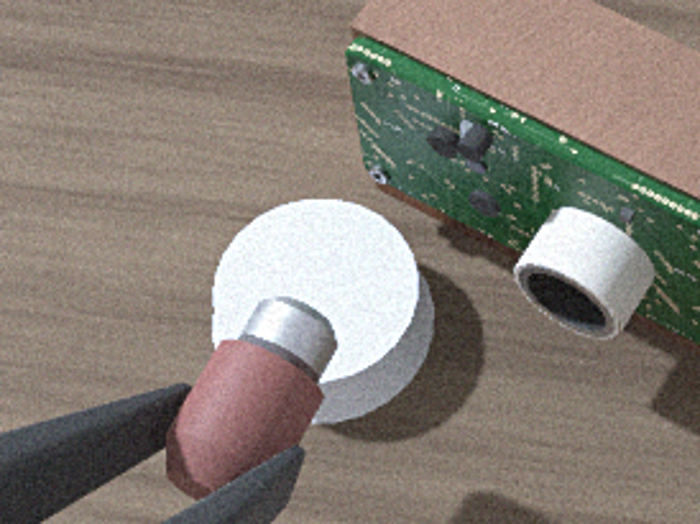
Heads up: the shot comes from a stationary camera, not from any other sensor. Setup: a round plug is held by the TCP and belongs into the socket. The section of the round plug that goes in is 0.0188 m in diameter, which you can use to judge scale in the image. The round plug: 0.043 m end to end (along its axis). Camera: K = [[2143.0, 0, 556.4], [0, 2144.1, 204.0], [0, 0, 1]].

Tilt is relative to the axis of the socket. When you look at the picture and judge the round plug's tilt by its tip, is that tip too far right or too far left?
The tip is too far left.
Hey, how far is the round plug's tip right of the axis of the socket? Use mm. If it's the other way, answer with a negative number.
-44.0
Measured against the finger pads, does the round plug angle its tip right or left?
Left
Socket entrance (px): [566, 302]
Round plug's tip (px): [304, 313]
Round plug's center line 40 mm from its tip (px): [208, 481]
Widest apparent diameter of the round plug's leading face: 64 px
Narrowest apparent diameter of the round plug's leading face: 19 px
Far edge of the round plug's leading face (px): [300, 322]
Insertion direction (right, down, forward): [0.50, -0.76, 0.41]
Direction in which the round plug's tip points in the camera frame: [0.43, -0.81, 0.39]
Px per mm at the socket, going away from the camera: 1.8
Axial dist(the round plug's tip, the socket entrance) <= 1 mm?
No
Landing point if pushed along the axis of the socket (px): [394, 186]
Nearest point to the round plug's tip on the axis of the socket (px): [482, 432]
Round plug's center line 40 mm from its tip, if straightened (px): [193, 471]
